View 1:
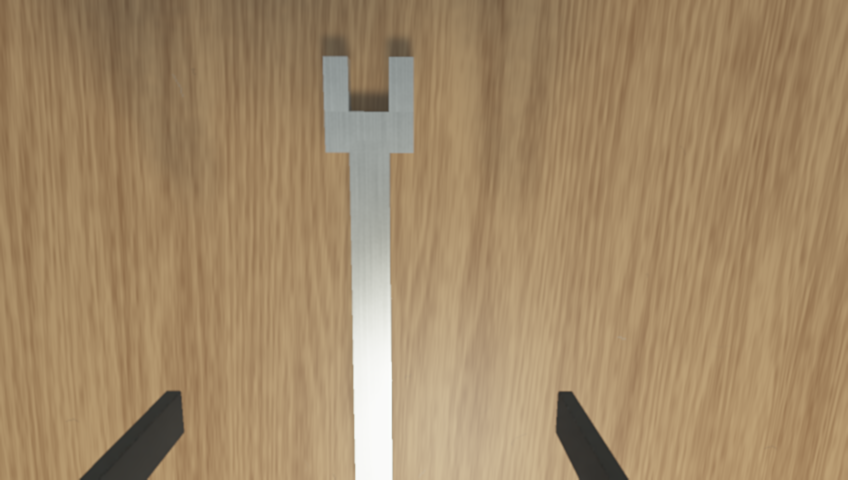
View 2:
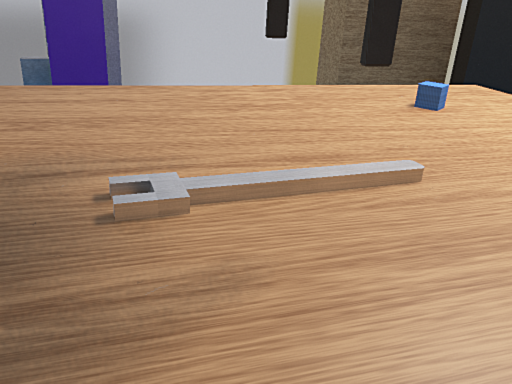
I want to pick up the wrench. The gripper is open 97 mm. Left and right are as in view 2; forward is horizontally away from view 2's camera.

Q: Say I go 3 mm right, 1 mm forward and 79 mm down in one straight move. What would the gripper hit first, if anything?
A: The table
